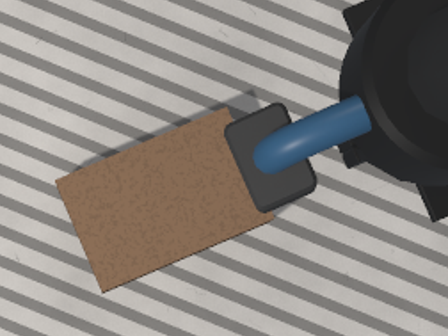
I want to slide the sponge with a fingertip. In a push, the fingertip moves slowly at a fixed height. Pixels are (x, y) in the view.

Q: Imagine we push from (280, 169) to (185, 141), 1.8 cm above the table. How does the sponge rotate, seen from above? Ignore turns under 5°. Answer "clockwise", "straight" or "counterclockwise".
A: counterclockwise
